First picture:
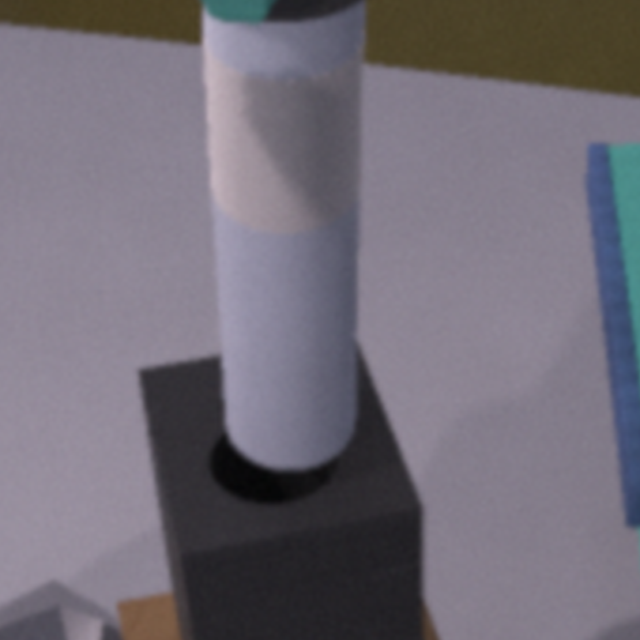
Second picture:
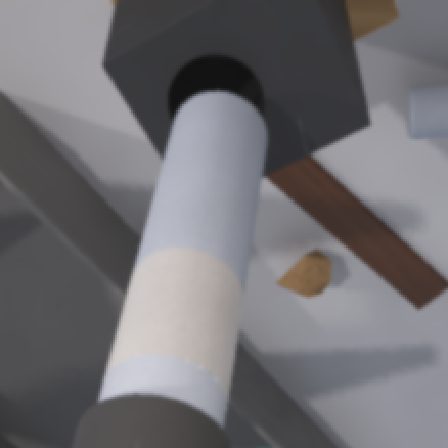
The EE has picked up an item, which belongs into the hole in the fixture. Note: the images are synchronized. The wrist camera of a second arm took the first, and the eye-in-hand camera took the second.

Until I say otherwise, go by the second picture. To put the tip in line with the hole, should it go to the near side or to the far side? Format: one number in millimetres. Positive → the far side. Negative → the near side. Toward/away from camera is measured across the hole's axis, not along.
-2.4

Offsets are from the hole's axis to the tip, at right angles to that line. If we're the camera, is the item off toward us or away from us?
away from us

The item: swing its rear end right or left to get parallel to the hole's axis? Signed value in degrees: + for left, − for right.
-6

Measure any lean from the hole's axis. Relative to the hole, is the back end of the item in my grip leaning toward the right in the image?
No

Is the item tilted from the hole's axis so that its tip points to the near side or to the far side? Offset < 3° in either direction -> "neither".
Near side

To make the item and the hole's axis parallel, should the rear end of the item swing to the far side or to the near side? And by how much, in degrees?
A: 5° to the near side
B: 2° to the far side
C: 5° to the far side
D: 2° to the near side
A
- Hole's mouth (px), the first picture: [273, 458]
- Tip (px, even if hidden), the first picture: [290, 424]
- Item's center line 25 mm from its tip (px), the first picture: [287, 287]
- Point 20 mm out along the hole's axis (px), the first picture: [263, 340]
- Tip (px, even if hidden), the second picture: [220, 133]
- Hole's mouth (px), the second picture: [216, 103]
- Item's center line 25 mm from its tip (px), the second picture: [201, 223]
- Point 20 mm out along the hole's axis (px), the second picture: [214, 162]
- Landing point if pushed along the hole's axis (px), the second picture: [221, 117]
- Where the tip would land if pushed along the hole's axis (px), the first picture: [293, 457]

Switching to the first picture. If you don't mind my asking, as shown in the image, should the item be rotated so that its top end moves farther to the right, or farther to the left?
Its top end should move 2° farther to the left.

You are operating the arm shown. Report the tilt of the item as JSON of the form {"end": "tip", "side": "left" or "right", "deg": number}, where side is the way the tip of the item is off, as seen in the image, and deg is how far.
{"end": "tip", "side": "left", "deg": 2}
